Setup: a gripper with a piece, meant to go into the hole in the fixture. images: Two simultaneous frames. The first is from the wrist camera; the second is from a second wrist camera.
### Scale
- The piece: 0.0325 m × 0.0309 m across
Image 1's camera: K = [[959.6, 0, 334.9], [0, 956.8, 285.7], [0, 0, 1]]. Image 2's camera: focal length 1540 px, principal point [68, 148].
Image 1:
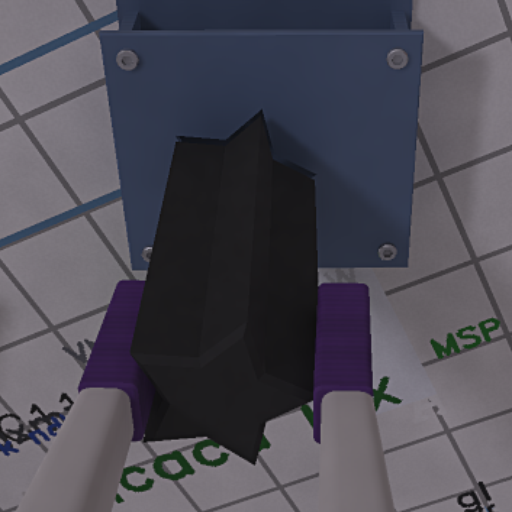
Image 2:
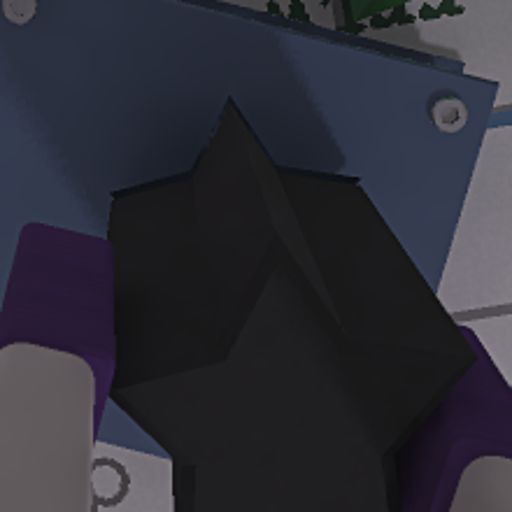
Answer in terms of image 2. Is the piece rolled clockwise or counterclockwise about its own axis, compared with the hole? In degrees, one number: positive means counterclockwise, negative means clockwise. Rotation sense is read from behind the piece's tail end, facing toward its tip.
0

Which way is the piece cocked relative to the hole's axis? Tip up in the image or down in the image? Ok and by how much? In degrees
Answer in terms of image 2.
0°
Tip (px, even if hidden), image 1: [240, 178]
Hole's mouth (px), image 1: [240, 175]
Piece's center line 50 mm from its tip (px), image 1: [228, 309]
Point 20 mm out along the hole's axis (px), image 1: [236, 221]
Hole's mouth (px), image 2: [236, 225]
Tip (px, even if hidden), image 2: [237, 230]
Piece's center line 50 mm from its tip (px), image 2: [264, 341]
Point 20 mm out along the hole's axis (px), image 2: [245, 261]
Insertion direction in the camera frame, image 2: [0.05, -0.17, 0.98]
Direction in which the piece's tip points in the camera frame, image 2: [0.05, -0.17, 0.98]
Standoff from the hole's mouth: 1.8 mm
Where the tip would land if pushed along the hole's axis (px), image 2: [236, 227]
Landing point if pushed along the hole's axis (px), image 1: [240, 174]
